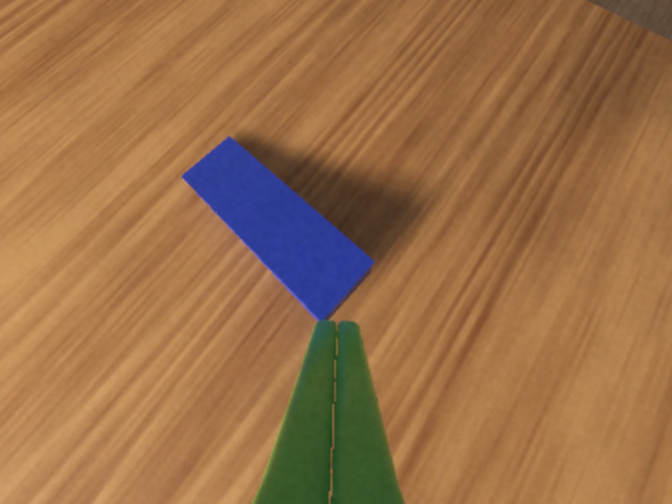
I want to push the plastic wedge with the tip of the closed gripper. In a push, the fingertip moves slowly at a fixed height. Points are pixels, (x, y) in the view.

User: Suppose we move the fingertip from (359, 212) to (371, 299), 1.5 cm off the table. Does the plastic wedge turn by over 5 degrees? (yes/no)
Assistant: yes
